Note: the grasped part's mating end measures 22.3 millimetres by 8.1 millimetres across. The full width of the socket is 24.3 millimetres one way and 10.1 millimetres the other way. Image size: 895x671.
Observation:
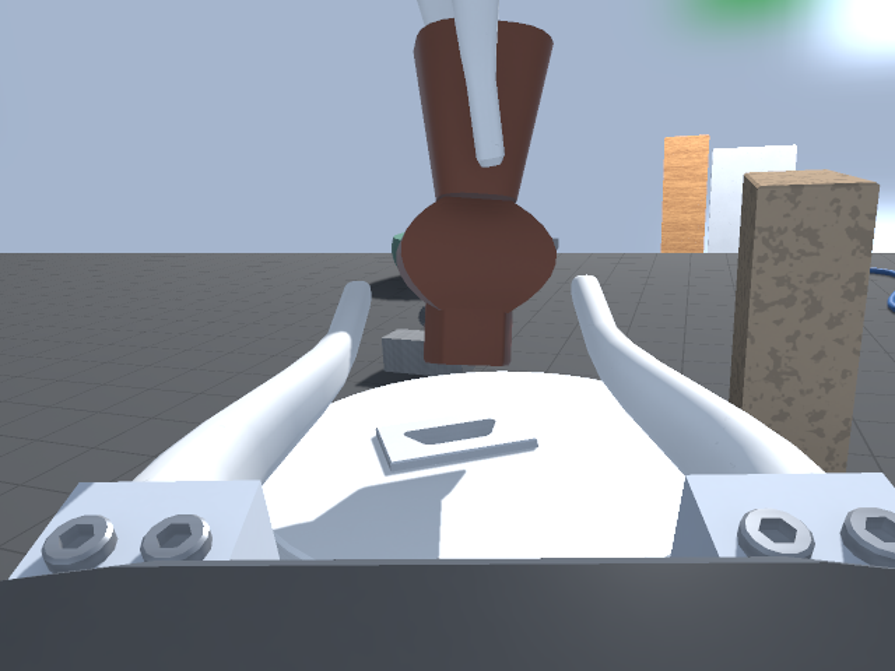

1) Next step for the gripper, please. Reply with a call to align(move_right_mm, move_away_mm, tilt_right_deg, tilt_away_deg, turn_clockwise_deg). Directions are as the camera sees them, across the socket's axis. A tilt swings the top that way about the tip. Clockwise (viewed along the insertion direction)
align(-4.8, -1.2, -5, -16, -7)
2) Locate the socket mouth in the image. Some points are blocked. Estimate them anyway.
(453, 432)
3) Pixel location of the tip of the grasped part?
(469, 364)
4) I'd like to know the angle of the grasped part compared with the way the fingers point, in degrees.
28 degrees
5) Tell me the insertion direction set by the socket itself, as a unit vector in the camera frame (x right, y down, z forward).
[0.05, 0.96, 0.27]
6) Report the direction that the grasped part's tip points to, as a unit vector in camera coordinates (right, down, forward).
[-0.04, 1.00, 0.00]
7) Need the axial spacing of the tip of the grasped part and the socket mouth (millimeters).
17.3 mm
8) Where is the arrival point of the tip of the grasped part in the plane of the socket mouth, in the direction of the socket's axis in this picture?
(472, 429)
